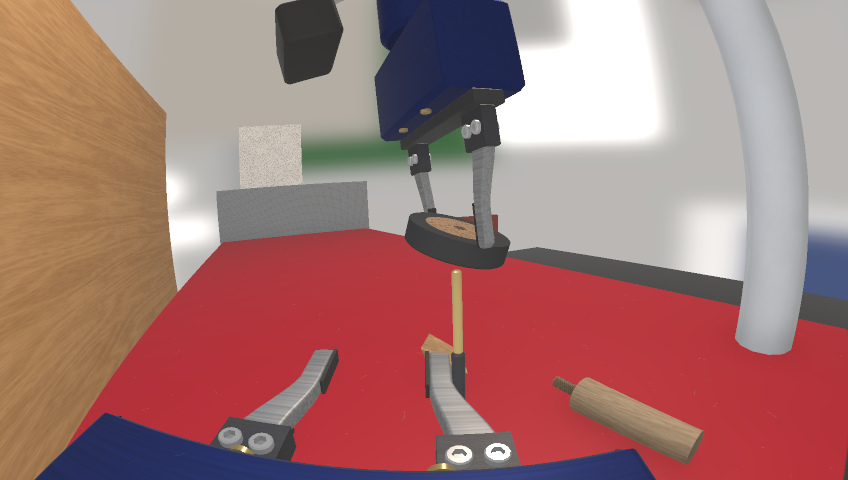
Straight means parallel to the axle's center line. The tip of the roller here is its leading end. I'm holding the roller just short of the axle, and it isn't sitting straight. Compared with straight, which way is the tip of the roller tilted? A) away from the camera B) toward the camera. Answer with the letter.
A
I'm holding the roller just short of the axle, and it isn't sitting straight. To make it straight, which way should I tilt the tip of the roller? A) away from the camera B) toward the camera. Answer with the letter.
B
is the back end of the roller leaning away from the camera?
no
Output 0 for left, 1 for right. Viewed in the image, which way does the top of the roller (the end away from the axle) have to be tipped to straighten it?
0
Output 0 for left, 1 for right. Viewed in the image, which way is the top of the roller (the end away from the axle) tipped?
1
